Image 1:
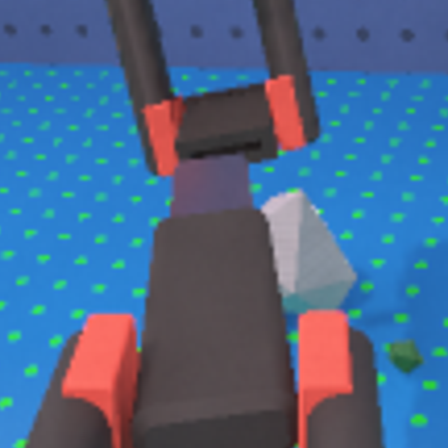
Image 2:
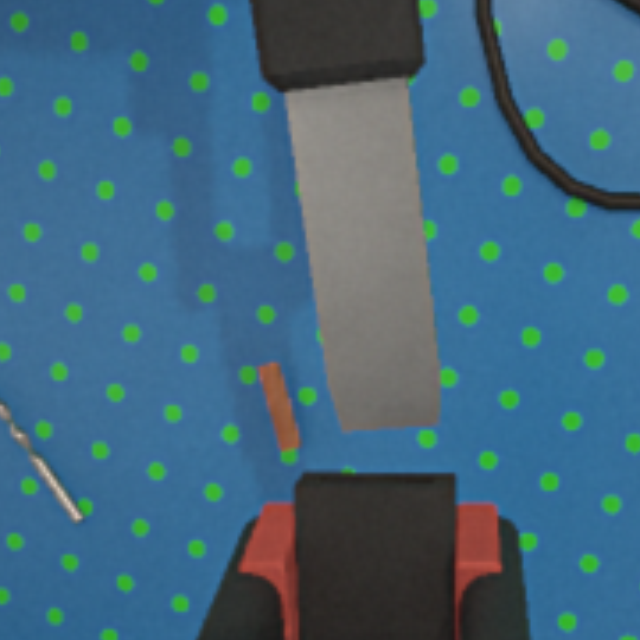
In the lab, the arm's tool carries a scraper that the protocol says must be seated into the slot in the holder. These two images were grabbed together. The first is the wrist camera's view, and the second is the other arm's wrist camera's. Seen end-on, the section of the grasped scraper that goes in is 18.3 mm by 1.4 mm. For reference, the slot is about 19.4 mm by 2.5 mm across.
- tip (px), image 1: (210, 158)
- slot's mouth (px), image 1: (225, 151)
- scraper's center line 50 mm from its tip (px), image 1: (212, 229)
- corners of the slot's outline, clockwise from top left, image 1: (188, 153), (260, 140), (262, 149), (190, 162)
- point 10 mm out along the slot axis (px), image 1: (222, 165)
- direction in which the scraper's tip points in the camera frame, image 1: [-0.10, -0.35, 0.93]
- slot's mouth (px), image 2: (376, 480)
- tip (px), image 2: (390, 427)
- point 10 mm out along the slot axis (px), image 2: (375, 421)
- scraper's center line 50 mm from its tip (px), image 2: (348, 102)
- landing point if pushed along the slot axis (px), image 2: (391, 484)
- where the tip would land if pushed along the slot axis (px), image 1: (213, 145)
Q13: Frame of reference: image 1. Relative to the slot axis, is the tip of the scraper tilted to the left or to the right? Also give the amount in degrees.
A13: left, 4.3 deg
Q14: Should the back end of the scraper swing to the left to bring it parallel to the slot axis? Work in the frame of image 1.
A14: yes
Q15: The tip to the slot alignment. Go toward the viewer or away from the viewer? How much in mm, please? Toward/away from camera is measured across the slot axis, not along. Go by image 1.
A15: away, 0.9 mm
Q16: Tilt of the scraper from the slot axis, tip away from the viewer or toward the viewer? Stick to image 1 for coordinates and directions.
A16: away
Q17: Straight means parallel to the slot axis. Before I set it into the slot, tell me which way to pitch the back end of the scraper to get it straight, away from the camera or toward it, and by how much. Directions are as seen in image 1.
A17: Away from the camera by 5.4°
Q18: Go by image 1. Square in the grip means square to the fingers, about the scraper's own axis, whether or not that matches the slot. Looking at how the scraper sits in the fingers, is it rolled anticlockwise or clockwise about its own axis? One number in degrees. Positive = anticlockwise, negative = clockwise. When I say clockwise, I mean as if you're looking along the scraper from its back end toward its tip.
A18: 5.0
